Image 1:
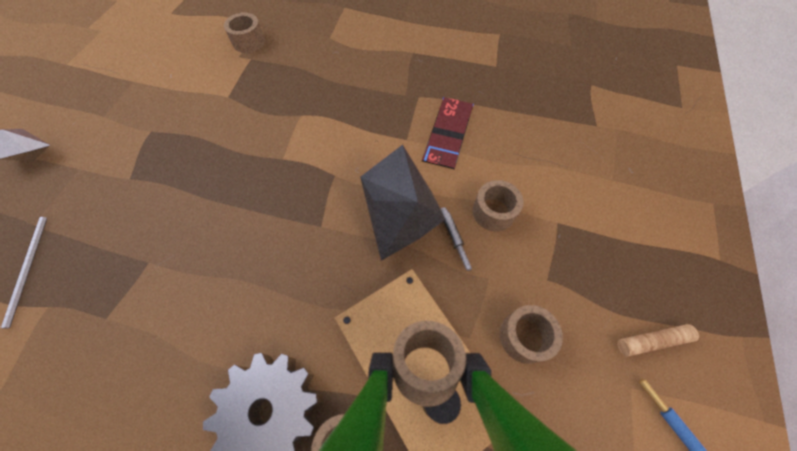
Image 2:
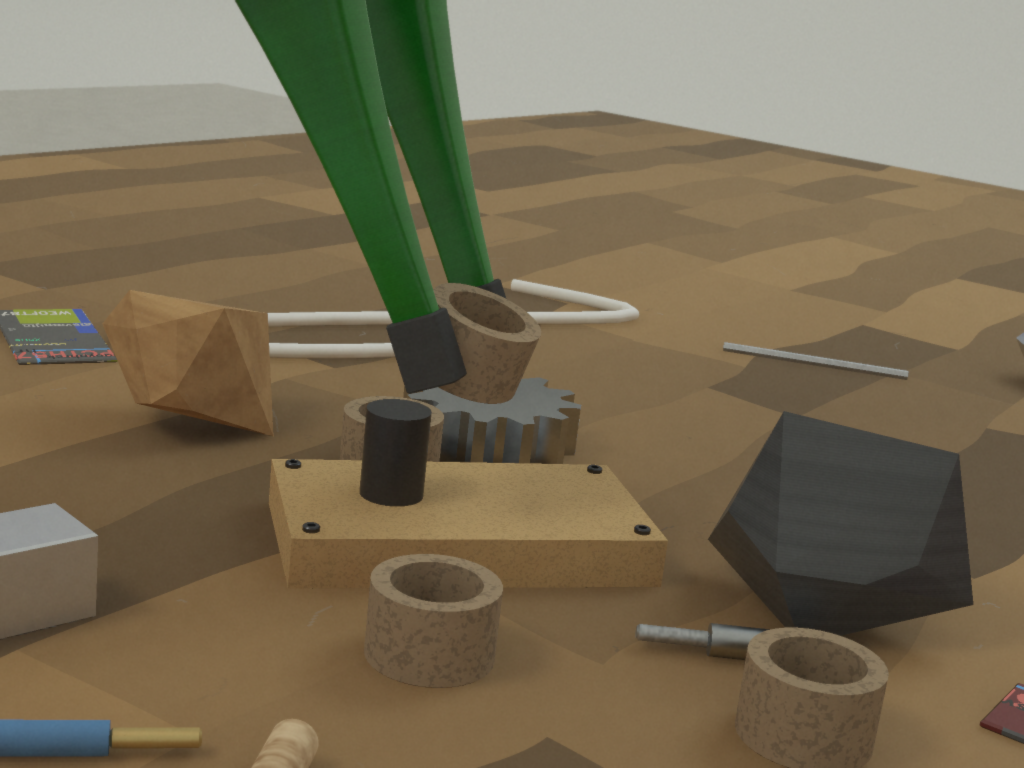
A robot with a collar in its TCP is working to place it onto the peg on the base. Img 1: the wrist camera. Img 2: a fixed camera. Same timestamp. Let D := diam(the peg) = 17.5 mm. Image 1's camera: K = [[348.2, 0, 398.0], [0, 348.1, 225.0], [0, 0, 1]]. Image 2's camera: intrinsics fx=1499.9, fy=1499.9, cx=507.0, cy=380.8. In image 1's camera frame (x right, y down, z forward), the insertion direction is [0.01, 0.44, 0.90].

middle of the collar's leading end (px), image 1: [425, 370]
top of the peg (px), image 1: [442, 403]
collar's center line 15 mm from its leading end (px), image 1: [428, 357]
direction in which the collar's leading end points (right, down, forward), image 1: [-0.02, 0.68, 0.73]
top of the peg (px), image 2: [399, 409]
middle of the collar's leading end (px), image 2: [461, 373]
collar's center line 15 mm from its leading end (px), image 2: [481, 325]
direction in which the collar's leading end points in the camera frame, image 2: [-0.37, 0.84, 0.39]
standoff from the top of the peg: 10.8 mm
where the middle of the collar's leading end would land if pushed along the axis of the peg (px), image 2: [457, 411]
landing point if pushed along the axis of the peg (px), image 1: [424, 372]
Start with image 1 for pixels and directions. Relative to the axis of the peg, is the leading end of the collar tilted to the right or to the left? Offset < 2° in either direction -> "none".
none
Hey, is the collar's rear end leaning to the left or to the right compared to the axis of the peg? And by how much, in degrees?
right, 1°
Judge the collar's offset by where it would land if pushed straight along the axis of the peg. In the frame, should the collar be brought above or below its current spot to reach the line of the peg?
Below
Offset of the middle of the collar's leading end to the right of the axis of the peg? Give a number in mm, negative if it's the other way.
-8.2
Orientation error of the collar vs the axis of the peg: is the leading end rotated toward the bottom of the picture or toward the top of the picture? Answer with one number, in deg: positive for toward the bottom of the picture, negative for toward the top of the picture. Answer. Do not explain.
17
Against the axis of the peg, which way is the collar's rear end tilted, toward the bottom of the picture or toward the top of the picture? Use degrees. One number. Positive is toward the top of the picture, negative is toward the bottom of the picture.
17
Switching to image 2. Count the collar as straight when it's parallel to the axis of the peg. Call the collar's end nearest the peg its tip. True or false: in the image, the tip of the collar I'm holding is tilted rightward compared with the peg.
False
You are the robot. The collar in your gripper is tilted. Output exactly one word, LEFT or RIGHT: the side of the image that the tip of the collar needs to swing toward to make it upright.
RIGHT
